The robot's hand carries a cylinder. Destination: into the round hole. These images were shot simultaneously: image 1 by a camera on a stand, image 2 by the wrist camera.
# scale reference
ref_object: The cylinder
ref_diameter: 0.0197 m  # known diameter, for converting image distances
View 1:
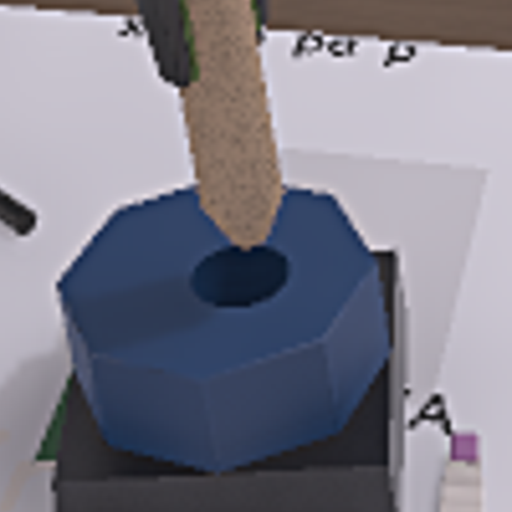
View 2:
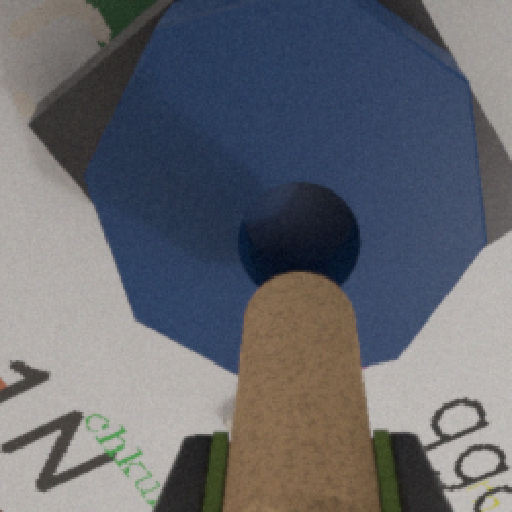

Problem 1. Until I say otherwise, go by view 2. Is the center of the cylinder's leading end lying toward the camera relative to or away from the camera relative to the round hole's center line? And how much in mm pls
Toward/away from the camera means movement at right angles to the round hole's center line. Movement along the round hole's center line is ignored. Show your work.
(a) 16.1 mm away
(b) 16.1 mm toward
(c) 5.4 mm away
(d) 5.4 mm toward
View 2: tip at (299, 298), round hole at (299, 244)
View 1: tip at (249, 235), round hole at (240, 275)
Let g be the gap along the axis, d the offset away from view 2's camera, and s the offset to the right in view 2
s ≈ -0.1 mm
In view 2 it looks 9.7 mm out along the axis: 0.34 g + 0.94 d = 9.7
In view 1 it looks 8.6 mm out along the axis: 0.8 g - 0.43 d + 0.42 s = 8.6
Solving: g = 13.7 mm, d = 5.4 mm
So: c
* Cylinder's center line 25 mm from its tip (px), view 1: (233, 148)
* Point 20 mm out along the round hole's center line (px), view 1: (227, 207)
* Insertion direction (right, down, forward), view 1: [0.17, 0.90, 0.40]
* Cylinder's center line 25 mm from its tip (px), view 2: (300, 360)
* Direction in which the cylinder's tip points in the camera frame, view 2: [0.01, -0.58, 0.82]
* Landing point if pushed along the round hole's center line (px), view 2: (299, 270)
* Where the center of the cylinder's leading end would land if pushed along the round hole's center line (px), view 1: (257, 282)
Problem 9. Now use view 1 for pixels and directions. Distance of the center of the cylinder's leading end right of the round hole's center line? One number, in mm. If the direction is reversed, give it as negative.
+3.7
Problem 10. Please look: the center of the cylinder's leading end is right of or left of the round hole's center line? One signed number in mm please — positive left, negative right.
-3.7
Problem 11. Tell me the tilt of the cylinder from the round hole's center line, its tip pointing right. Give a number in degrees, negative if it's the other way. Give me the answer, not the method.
0
